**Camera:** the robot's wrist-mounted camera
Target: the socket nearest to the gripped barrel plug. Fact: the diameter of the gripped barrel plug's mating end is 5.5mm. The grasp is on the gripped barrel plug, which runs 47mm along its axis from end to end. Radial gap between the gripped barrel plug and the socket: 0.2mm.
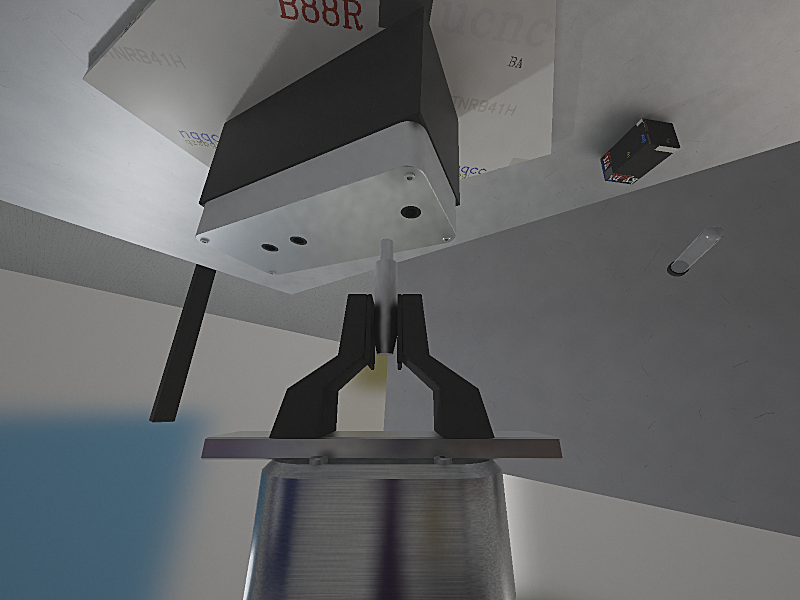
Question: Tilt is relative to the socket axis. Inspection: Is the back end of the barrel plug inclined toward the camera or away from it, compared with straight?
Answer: The back end is inclined 3° toward the camera.
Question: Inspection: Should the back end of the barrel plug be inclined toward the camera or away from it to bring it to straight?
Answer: The back end should be inclined 3° away from the camera.
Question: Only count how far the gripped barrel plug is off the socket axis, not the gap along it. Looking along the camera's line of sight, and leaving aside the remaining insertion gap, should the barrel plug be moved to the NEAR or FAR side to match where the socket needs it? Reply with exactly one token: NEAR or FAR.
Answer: FAR
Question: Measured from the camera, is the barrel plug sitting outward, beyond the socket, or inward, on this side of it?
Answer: Inward
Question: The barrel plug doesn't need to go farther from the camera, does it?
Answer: Yes, it does.
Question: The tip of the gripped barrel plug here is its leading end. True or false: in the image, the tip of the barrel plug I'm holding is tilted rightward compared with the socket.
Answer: False
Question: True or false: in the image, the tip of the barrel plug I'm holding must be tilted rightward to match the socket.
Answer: True
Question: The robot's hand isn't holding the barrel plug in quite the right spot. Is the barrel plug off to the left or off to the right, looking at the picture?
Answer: It's off to the left.
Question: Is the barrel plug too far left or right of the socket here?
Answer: left
